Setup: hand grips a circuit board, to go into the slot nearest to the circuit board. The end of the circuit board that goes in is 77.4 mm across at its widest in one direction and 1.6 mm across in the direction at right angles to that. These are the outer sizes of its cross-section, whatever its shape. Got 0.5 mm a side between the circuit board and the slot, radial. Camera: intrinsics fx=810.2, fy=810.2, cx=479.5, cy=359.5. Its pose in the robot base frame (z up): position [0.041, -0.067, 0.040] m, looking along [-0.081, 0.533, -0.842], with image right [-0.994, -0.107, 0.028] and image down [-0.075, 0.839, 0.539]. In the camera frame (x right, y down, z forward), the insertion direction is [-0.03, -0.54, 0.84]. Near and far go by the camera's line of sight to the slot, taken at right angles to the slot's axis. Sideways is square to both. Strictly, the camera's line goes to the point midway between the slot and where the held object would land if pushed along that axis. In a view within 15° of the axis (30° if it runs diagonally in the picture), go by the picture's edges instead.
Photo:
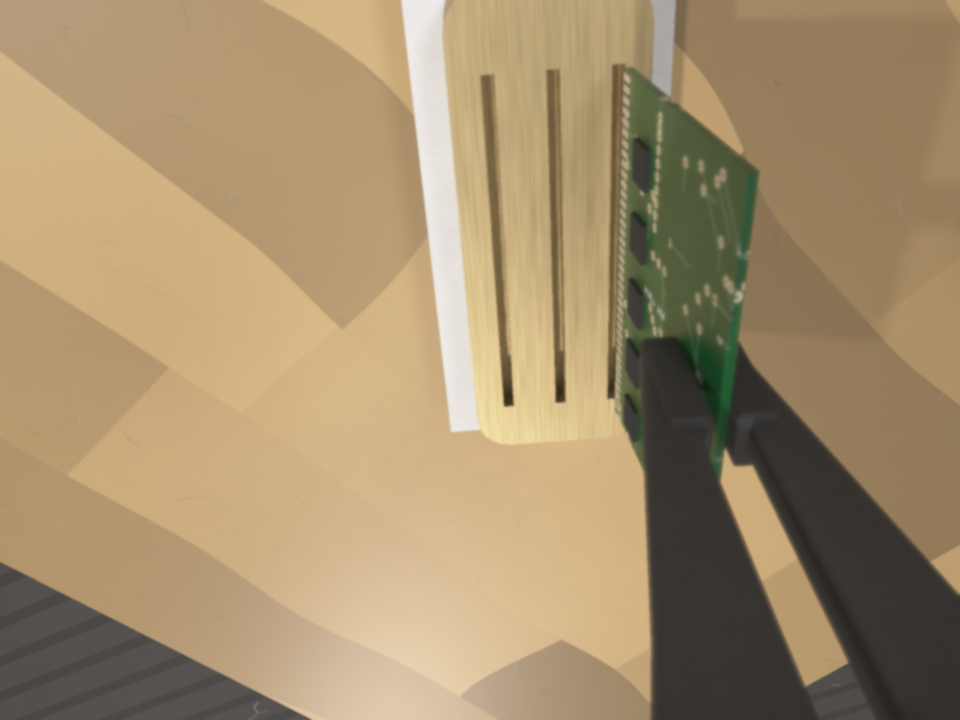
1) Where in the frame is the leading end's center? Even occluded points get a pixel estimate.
(622, 259)

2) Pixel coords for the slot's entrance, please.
(615, 251)

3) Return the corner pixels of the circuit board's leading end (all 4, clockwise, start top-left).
(623, 77), (632, 76), (621, 402), (614, 403)

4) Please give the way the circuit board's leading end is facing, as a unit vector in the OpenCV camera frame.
[-0.14, -0.54, 0.83]

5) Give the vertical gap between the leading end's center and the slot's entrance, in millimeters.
8 mm

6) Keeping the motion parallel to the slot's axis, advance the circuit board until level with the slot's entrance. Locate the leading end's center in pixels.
(615, 243)

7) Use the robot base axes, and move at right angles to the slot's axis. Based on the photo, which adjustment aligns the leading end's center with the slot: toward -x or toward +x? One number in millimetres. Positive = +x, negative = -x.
0

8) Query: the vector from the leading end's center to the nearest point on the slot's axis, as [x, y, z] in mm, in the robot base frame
[-0.3, 1.9, 0.0]

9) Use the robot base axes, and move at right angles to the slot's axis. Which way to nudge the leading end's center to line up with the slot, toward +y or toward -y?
+y

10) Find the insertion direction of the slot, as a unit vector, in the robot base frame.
[0.00, 0.00, -1.00]

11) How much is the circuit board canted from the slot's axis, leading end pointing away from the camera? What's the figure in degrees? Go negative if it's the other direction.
-3

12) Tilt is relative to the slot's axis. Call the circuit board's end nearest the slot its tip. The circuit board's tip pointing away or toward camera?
toward

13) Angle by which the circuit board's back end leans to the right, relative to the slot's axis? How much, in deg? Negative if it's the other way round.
5

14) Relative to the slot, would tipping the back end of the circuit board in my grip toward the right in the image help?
No

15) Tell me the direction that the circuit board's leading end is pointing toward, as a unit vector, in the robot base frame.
[0.11, 0.00, -0.99]

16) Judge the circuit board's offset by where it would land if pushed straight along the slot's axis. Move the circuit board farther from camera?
Yes

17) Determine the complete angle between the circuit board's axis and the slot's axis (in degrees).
6°
